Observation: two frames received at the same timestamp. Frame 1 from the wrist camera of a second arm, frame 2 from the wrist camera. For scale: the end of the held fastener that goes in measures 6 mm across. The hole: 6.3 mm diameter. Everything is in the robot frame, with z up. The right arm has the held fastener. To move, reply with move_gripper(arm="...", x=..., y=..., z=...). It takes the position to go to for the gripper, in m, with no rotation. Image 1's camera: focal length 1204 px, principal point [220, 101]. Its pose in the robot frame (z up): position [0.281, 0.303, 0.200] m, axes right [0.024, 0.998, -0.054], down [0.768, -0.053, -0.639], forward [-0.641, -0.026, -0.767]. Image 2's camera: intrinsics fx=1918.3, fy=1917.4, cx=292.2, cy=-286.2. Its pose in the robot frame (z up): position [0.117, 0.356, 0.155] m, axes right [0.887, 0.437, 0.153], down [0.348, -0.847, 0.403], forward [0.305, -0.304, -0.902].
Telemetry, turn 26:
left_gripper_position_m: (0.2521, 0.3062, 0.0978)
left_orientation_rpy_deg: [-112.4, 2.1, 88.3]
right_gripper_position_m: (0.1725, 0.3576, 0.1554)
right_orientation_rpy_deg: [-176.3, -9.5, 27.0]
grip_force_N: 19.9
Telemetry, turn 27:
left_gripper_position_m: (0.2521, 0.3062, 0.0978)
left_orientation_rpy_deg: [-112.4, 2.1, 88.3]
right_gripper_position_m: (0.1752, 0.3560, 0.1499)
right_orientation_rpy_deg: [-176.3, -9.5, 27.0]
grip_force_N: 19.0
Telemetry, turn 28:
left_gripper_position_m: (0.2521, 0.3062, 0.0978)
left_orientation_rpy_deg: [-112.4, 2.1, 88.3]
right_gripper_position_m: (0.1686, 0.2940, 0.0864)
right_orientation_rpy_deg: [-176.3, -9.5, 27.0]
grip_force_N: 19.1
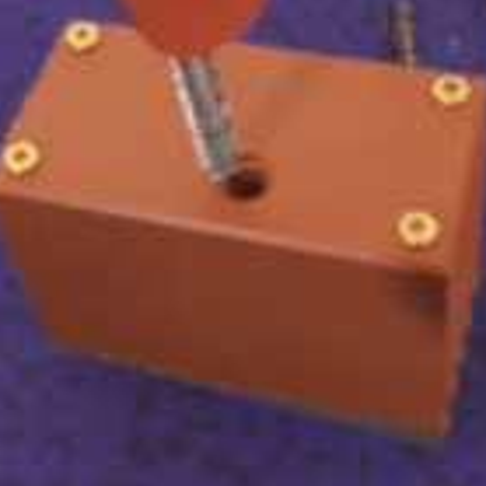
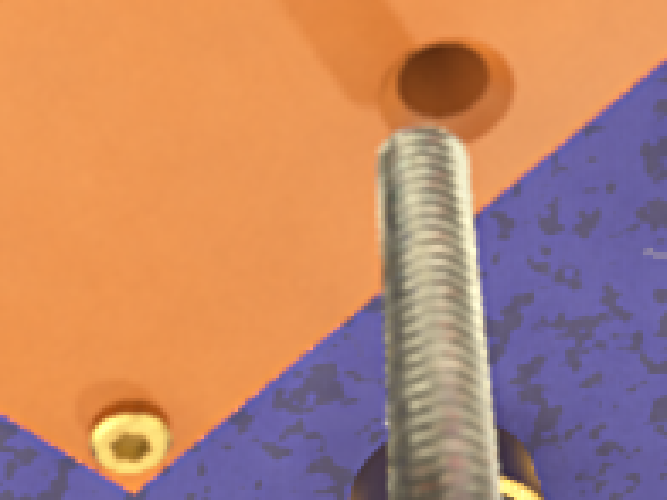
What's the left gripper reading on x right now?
0.2521 m
